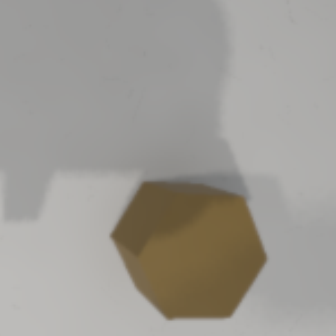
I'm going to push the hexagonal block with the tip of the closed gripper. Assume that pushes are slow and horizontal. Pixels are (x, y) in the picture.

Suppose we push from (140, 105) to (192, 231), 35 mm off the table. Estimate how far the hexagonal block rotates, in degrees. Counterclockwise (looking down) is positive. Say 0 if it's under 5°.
0
